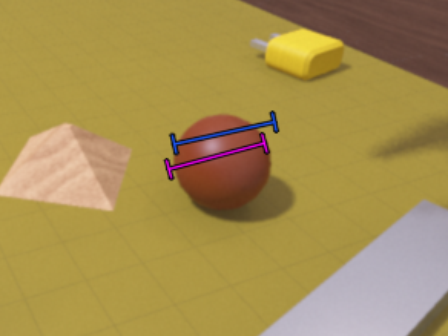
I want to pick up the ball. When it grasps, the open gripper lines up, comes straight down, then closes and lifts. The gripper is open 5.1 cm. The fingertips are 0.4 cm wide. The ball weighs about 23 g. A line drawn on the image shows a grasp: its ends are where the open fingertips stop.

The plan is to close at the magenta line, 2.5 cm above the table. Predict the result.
It's held firmly, and lifts cleanly.
